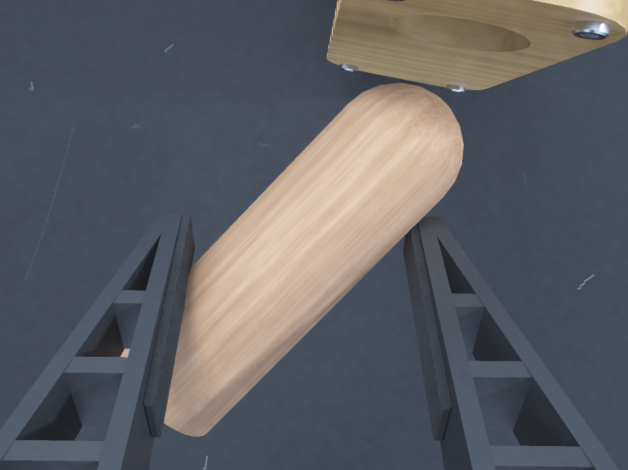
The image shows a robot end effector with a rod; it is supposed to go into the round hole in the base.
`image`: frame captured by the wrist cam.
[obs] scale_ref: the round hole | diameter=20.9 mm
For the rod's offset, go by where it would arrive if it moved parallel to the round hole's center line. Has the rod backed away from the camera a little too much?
Yes
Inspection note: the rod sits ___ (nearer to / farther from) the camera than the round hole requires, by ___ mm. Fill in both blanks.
Farther from, 1.5 mm
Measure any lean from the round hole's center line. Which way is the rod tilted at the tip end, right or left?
Right
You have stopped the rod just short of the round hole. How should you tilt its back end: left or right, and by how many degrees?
Right, 33°
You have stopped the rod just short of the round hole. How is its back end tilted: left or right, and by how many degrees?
Left, 33°
